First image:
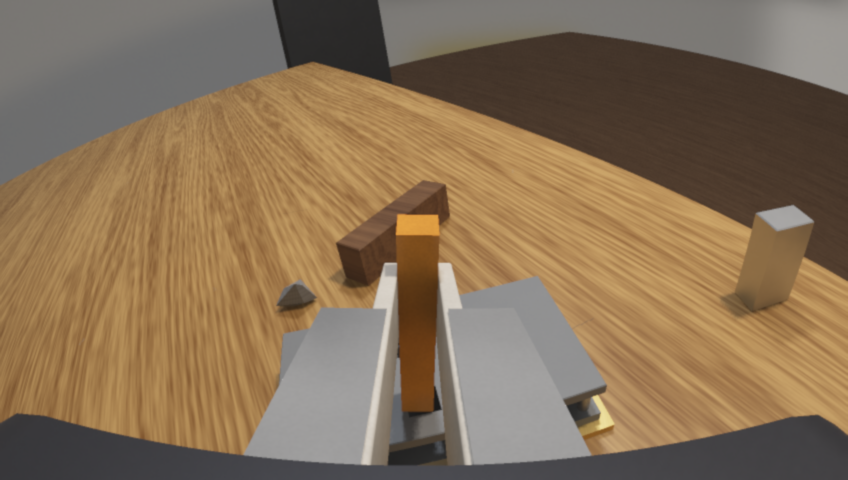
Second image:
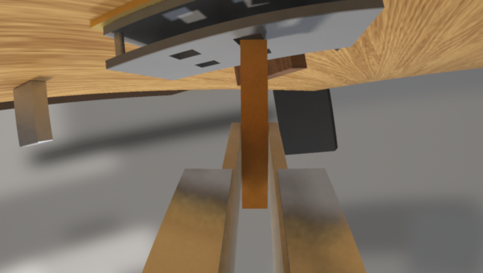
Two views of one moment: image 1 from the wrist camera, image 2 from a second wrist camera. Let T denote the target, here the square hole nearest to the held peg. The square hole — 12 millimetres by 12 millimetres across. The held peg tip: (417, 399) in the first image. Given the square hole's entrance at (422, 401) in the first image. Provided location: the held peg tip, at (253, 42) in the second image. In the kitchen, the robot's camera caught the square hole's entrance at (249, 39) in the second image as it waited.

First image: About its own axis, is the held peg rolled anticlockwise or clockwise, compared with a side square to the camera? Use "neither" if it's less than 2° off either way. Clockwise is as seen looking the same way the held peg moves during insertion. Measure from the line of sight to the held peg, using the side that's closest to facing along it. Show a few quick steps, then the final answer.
Across its tip, its midline runs from (402, 399) to (432, 399)
Square to the camera, that would run from (402, 399) to (432, 399)
So it's rolled about 0°
Answer: neither
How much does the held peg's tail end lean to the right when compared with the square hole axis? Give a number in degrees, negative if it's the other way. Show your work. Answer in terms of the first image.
Tip at (417, 399)
50 mm back along its center line: (417, 291)
If it were straight, that would be at (391, 294)
The difference has a component of 26.5 px to the right
At about 3.42 px/mm, that's 26.5 / 3.42 = 7.7 mm
Its tail end leans asin(7.7 / 50) = 9° that way, so its tip points to the left
Answer: +9
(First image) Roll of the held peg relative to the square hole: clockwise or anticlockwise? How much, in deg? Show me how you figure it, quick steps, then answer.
Across its tip, its midline runs from (402, 399) to (432, 399)
Matched to the square hole, that would run from (402, 401) to (432, 397)
So it's rolled about 10° clockwise
Answer: 10° clockwise
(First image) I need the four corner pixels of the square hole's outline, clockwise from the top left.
(404, 392), (435, 385), (442, 409), (409, 417)
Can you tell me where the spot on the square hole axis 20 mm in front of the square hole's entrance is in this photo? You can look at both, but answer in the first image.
(413, 365)
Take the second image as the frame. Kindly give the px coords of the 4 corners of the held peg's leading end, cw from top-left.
(240, 39), (267, 39), (265, 45), (241, 45)
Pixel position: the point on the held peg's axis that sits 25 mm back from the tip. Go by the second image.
(254, 99)
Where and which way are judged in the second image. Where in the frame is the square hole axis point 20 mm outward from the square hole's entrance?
(257, 83)
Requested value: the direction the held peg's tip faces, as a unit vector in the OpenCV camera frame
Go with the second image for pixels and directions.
[-0.01, -0.99, -0.11]
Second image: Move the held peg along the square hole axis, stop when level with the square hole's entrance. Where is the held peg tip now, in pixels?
(252, 38)
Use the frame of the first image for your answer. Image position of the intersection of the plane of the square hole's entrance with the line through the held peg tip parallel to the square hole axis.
(418, 402)
